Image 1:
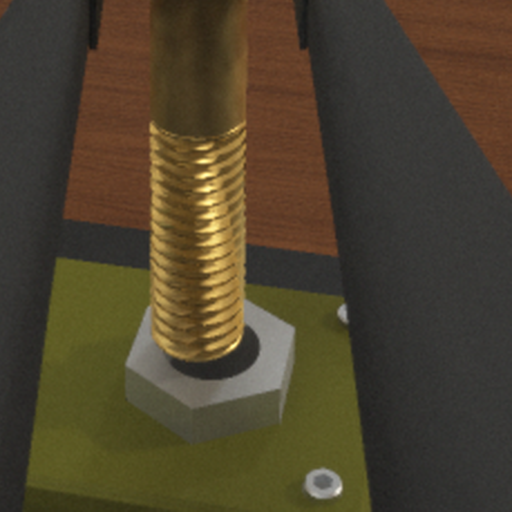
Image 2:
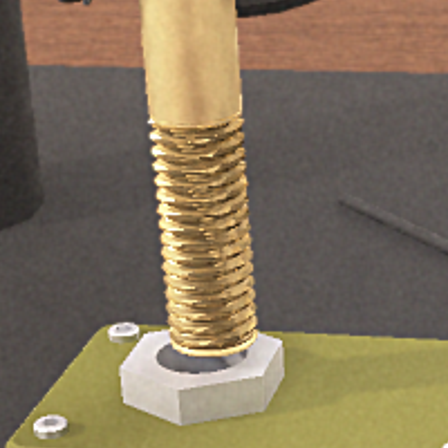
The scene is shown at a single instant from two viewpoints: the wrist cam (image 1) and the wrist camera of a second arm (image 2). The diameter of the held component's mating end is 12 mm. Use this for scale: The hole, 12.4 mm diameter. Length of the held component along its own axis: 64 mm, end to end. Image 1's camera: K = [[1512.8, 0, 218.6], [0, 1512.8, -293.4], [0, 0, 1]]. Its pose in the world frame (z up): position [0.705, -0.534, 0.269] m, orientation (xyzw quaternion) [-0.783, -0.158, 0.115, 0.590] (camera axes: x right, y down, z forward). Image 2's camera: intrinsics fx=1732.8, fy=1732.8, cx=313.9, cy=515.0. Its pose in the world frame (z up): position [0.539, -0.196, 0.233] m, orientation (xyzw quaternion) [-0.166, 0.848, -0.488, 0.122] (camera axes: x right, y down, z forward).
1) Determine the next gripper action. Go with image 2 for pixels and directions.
Move the held component 1.8 mm left. Then push it straight in.
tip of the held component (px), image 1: (197, 332)
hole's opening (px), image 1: (211, 346)
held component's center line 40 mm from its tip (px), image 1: (198, 48)
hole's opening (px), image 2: (201, 354)
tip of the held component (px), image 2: (214, 340)
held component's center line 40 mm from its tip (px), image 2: (190, 41)
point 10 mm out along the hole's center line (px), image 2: (196, 284)
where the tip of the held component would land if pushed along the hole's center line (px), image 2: (215, 354)
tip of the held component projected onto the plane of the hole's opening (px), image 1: (197, 345)
